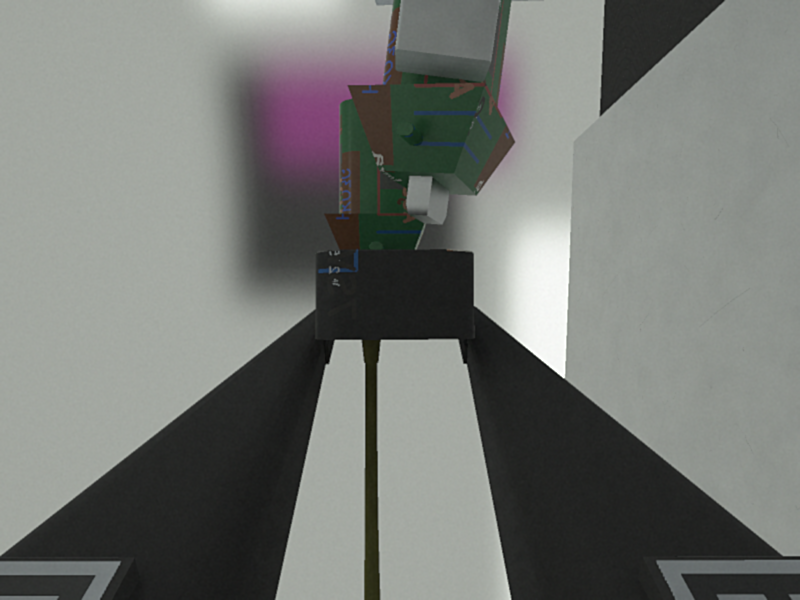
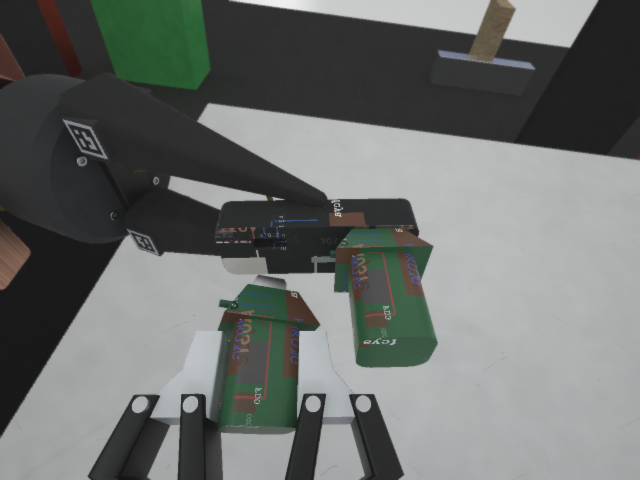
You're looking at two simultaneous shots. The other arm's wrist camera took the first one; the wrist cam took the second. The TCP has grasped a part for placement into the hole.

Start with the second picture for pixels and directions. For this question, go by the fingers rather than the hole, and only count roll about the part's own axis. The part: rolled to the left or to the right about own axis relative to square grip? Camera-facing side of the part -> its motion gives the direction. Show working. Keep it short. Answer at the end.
Across its leading end, its midline runs from (257,276) to (282,281)
Square in the fingers, that would run from (256,279) to (283,279)
So it's rolled about 20° to the right
Final answer: Right
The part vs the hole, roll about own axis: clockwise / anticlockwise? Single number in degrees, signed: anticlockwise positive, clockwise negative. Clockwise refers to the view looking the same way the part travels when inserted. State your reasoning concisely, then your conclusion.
Across its leading end, its midline runs from (257,276) to (282,281)
Matched to the hole, that would run from (256,279) to (283,279)
So it's rolled about 20° clockwise
Final answer: -20
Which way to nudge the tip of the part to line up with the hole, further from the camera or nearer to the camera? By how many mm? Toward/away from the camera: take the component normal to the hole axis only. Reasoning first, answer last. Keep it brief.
The second picture: leading end at (270,279), hole at (269,244)
The first picture: leading end at (425,219), hole at (370,260)
Let g be the gap along the axis, d the offset away from the second picture's camera, and s the offset to the right in the second picture
s ≈ 1.4 mm
In the second picture it looks 14.3 mm out along the axis: 0.75 g + 0.67 d = 14.3
In the first picture it looks 11.8 mm across the axis (right is positive): 0.98 d + 0.21 s = 11.8
Solving: g = 8.6 mm, d = 11.7 mm
Final answer: Nearer, 11.7 mm
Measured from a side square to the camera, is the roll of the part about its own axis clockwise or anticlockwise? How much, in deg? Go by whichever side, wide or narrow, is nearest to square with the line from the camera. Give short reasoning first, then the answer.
Across its leading end, its midline runs from (257,276) to (282,281)
Square to the camera, that would run from (256,278) to (283,280)
So it's rolled about 11° clockwise
Final answer: Clockwise, 11 deg
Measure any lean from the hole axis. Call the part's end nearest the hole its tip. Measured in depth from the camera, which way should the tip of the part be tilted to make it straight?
Away from the camera
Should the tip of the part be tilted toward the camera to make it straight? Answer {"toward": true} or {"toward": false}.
{"toward": false}
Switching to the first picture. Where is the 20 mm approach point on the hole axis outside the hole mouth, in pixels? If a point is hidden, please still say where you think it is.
(370,167)
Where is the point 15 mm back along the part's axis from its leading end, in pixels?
(434,150)
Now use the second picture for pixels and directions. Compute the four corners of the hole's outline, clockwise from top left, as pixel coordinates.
(252,240), (285,239), (286,248), (254,248)
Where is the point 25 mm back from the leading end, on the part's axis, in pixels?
(264,339)
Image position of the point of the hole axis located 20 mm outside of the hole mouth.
(265,285)
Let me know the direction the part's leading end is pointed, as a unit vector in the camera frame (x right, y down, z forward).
[0.00, -0.82, 0.57]
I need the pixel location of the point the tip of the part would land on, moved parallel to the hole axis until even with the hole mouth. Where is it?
(271,262)
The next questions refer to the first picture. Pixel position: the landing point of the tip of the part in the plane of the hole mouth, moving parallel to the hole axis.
(426,259)
